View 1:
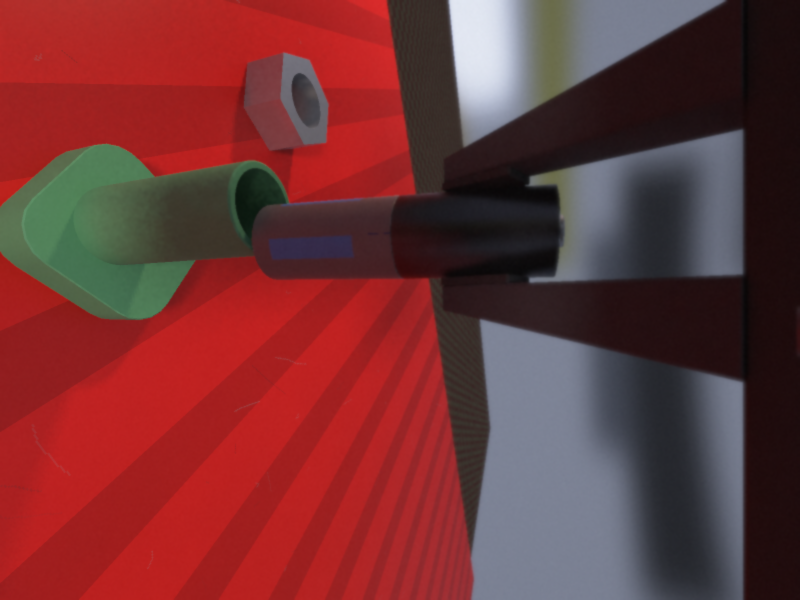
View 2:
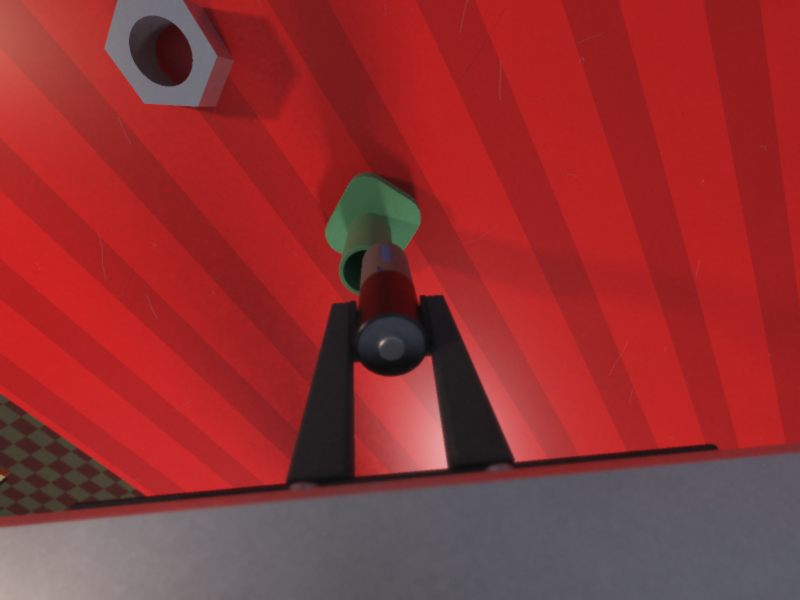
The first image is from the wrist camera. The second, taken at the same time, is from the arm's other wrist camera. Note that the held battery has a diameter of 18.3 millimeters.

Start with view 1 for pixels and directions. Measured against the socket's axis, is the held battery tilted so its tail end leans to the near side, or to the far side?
Far side
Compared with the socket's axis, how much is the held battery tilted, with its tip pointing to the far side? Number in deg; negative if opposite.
-2.8
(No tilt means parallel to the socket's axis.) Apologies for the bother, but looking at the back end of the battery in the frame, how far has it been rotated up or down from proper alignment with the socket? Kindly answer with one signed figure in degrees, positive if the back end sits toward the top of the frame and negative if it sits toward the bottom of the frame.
-2.1°
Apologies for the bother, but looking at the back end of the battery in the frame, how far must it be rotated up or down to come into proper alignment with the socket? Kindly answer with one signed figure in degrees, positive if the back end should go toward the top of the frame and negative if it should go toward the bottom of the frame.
+2.1°
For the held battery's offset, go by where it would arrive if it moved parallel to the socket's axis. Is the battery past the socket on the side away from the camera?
Yes
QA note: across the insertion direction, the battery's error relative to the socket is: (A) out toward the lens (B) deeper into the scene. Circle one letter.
B
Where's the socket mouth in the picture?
[263, 208]
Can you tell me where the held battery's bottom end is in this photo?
[274, 242]
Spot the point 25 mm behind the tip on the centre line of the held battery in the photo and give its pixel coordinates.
[368, 239]
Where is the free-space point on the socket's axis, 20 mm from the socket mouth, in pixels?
[337, 200]
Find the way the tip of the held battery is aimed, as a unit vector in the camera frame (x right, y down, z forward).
[-0.96, -0.01, 0.30]
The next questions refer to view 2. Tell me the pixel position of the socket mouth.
[366, 272]
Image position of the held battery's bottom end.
[385, 263]
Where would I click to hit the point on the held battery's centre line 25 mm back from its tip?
[386, 287]
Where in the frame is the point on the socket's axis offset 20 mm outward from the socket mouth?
[364, 293]
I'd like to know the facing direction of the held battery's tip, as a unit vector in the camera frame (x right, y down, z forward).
[-0.06, -0.40, 0.91]
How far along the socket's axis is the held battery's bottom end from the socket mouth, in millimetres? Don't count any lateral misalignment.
1 mm
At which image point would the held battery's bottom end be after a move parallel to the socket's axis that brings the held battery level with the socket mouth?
[385, 263]
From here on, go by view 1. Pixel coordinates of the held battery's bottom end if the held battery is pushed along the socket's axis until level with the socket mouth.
[272, 243]
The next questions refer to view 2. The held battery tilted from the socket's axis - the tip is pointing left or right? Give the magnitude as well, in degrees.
0.9 degrees left
